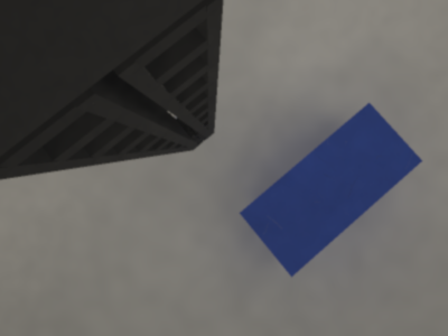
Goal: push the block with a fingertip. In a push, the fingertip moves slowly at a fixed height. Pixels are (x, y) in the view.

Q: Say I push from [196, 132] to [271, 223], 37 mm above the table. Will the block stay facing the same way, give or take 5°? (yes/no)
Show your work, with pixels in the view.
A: In the view, it goes mostly down.
The center of mass is at [324, 188]. Projected to the push's height, it's at [328, 187].
The push's line passes left of the center of mass.
Pushing down, left of the center of mass, turns it counterclockwise.
Answer: no
